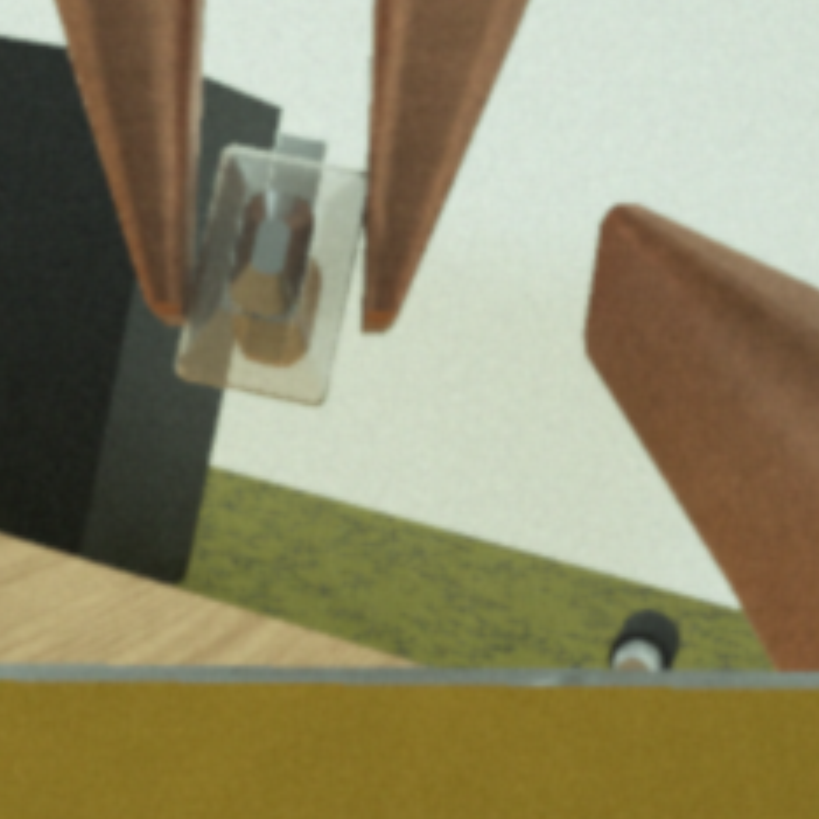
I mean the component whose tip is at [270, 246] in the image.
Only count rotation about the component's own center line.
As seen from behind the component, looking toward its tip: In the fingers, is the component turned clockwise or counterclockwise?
counterclockwise
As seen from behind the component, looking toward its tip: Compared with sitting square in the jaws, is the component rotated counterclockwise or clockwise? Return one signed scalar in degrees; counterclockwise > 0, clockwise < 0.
10
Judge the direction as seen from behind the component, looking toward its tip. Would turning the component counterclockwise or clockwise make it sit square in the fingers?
clockwise
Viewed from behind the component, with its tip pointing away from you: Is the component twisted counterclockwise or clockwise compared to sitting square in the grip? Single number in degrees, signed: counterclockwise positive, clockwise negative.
10
